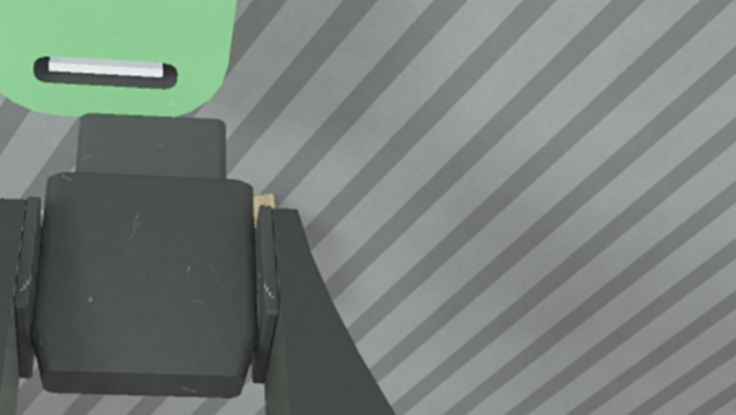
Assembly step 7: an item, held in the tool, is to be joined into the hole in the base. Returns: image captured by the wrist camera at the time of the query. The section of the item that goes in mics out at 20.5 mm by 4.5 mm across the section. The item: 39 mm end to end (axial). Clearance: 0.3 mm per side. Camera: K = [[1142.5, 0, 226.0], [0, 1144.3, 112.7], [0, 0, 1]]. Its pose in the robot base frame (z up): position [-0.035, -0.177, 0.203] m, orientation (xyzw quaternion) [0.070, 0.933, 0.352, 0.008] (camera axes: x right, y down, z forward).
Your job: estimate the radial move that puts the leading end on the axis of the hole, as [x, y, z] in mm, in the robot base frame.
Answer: [6.7, -2.4, 0.0]
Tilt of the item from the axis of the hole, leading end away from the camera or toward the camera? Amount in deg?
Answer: Toward, 10°
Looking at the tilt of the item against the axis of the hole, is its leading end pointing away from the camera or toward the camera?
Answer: Toward
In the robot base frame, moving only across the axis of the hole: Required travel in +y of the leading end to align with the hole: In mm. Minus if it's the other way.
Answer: -2.4
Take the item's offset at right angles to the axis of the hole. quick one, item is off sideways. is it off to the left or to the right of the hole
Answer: to the right
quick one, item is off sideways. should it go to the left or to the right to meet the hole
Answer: to the left
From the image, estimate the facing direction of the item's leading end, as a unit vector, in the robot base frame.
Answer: [-0.05, -0.17, -0.98]
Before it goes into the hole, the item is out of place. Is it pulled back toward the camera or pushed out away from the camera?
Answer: Pushed out
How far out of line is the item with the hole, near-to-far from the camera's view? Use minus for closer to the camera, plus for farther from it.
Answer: +0.8 mm
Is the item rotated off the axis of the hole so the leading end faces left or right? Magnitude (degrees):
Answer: 0°
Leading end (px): [153, 124]
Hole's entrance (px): [105, 73]
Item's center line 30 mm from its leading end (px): [145, 314]
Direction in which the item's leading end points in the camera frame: [-0.01, -0.78, 0.62]
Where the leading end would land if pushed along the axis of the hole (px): [153, 79]
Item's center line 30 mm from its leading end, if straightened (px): [149, 289]
